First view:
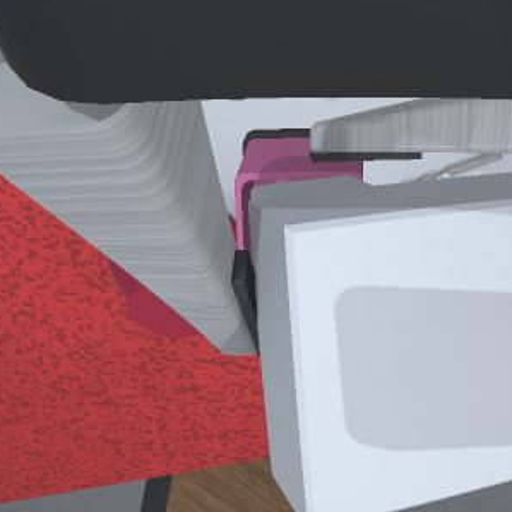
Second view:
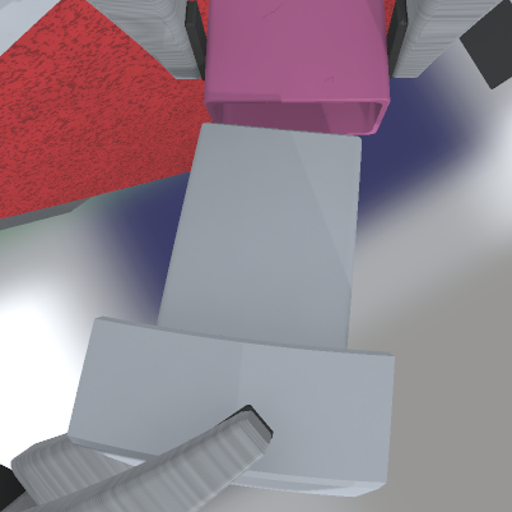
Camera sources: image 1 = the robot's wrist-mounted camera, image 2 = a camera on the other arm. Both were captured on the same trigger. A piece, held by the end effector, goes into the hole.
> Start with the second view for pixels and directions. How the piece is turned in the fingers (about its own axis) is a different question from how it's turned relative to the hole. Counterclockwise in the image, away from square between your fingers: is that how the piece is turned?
Yes
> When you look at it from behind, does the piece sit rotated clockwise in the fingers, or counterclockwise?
counterclockwise
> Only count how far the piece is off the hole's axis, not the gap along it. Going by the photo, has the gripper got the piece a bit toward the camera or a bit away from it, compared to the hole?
A bit toward the camera, 1.7 mm.
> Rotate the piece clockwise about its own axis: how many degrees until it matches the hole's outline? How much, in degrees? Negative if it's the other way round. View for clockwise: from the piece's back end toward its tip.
1
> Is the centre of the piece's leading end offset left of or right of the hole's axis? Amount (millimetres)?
left, 3.6 mm
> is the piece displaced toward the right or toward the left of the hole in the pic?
toward the left
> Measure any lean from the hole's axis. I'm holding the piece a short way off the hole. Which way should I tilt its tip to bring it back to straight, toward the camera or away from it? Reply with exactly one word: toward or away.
toward
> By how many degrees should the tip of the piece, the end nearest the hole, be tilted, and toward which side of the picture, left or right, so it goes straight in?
7° to the left
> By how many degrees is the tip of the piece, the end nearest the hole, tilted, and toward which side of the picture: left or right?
7° to the right
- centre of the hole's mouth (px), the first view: x=300, y=255
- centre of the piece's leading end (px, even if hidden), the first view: x=305, y=255
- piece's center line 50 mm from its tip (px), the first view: x=387, y=316
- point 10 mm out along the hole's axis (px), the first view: x=298, y=270
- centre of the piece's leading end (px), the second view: x=282, y=156
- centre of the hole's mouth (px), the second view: x=297, y=119
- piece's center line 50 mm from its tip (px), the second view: x=253, y=358
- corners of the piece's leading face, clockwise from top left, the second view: x=206, y=121, x=358, y=135, x=351, y=186, x=217, y=173
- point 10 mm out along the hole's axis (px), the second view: x=297, y=159
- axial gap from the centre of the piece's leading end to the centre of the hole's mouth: 9.6 mm
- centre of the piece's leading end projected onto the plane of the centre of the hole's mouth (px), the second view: x=282, y=118
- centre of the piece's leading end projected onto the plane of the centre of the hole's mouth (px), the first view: x=306, y=241
